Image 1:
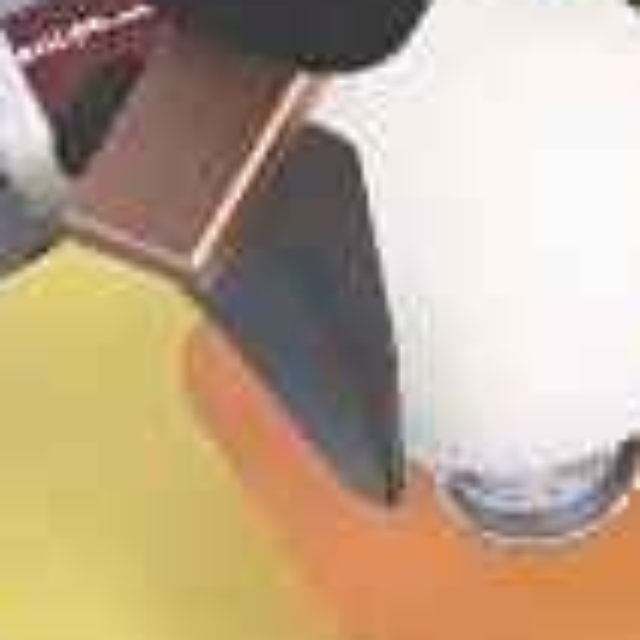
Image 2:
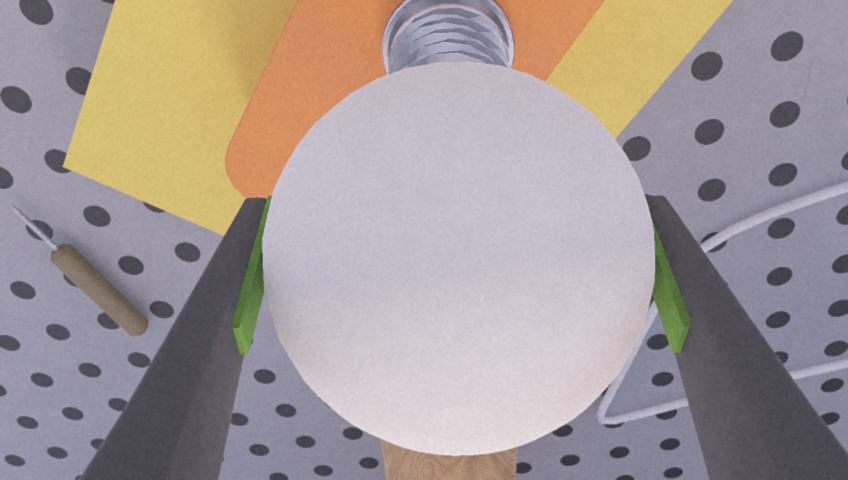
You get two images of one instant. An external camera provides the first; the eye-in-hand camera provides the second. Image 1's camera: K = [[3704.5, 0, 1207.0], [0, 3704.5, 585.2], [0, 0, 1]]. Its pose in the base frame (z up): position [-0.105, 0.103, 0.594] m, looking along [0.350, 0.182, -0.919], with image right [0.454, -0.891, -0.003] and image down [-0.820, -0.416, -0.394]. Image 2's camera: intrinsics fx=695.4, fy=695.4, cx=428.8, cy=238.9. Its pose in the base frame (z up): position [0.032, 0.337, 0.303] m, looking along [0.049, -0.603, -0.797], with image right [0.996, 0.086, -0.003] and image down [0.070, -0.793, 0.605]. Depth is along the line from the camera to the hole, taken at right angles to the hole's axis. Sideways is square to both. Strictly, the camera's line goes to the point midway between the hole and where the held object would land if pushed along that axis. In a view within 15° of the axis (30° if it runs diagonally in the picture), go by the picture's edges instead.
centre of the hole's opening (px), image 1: (538, 440)
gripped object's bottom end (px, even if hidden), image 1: (524, 423)
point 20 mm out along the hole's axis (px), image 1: (511, 372)
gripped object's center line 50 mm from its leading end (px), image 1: (501, 257)
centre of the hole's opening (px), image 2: (448, 54)
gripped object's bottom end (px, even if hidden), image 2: (448, 56)
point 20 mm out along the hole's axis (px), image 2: (450, 93)
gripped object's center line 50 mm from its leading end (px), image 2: (454, 214)
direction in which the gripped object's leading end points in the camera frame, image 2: [0.00, -0.70, 0.71]
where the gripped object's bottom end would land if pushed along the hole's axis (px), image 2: (448, 49)
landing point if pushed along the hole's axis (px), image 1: (530, 437)
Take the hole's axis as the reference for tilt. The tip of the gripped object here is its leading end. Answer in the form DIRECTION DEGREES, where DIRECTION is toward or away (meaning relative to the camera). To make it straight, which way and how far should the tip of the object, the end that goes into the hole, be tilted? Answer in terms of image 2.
away 7
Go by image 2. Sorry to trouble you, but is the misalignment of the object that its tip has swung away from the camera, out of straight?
No
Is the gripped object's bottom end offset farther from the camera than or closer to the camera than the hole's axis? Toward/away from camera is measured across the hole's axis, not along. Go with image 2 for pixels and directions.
closer
